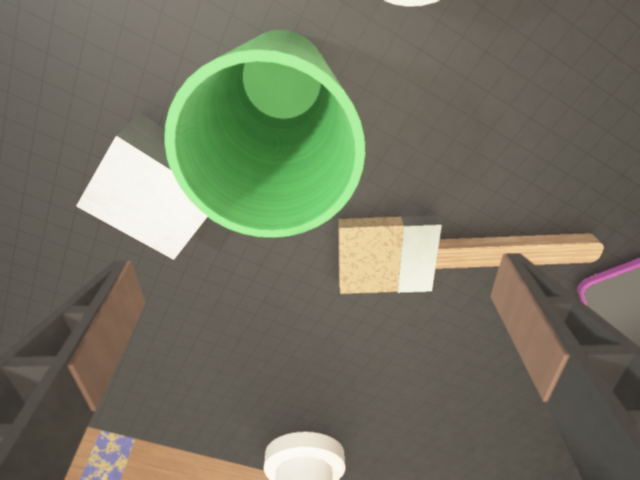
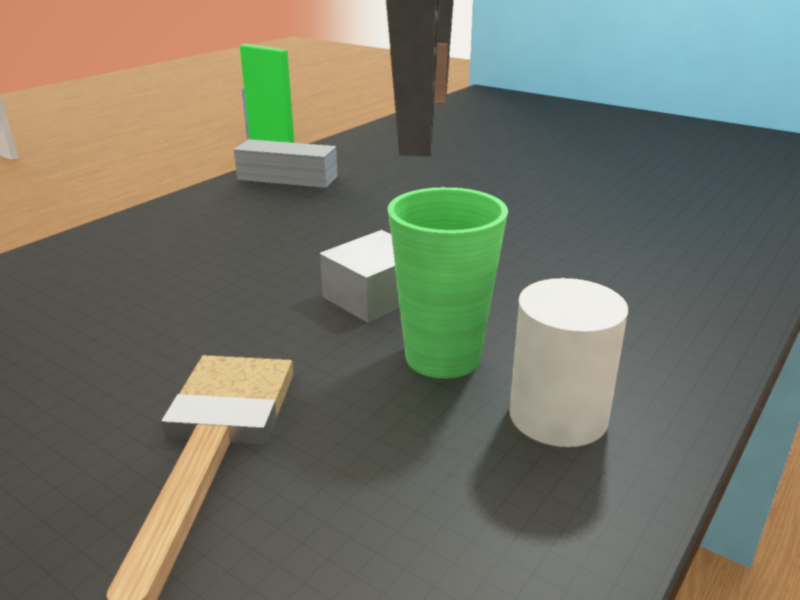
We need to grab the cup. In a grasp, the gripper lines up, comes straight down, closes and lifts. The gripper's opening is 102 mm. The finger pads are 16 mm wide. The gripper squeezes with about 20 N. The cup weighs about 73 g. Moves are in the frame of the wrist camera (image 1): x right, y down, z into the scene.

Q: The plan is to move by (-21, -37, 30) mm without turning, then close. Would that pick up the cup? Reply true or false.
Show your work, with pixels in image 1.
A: Open fingertips: (114, 170) and (401, 165)
Their height above the table: 122 mm
Way in: clear.
Between the pads: nothing. They close 11 mm short of it.
Answer: false
